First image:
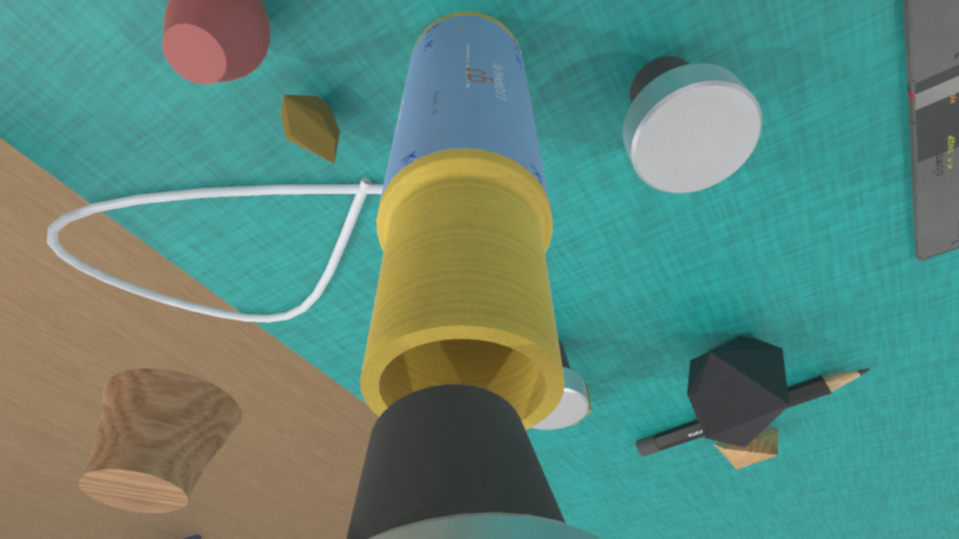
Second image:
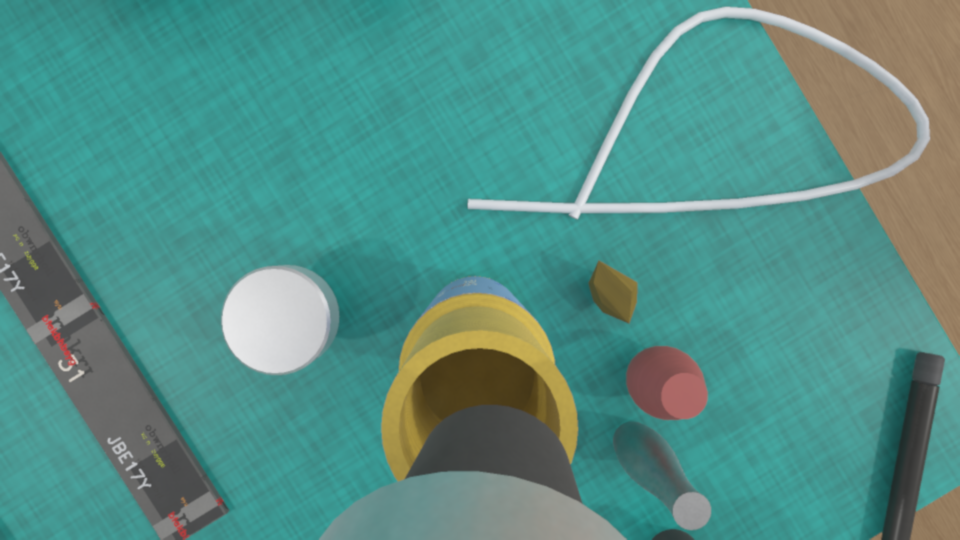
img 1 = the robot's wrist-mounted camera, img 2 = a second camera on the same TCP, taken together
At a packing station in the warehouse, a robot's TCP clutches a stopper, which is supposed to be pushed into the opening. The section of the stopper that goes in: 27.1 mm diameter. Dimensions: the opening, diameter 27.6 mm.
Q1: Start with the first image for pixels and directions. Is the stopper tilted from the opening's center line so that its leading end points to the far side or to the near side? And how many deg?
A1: 14° to the far side
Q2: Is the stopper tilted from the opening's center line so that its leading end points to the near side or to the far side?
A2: far side
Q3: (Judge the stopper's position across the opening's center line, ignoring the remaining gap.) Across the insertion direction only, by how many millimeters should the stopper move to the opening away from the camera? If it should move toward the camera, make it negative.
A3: +2.9 mm
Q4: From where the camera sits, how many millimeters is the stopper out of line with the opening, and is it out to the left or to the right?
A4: 2.1 mm, to the left
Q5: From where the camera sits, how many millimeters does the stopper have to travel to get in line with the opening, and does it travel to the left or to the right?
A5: 2.1 mm, to the right
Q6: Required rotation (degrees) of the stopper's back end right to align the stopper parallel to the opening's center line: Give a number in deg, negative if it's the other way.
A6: -6
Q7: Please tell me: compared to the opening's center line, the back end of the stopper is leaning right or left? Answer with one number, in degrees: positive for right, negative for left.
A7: 6
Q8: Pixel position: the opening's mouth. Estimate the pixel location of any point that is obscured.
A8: [462, 391]
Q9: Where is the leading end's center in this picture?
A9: [447, 443]
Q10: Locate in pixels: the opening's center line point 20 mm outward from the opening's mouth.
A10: [460, 516]
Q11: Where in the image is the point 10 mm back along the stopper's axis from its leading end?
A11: [453, 503]
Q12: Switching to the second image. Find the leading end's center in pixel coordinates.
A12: [494, 472]
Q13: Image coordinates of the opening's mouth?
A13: [479, 428]
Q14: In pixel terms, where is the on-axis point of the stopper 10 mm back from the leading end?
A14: [489, 521]
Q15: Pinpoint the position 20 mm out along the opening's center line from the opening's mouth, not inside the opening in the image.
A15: [481, 479]
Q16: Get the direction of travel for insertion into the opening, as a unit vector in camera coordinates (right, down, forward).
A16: [0.00, -0.03, 1.00]
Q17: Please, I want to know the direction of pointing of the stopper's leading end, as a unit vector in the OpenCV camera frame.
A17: [0.11, -0.26, 0.96]
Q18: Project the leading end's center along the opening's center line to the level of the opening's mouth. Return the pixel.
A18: [491, 445]
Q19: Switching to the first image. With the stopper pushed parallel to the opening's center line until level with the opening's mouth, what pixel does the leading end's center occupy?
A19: [449, 381]
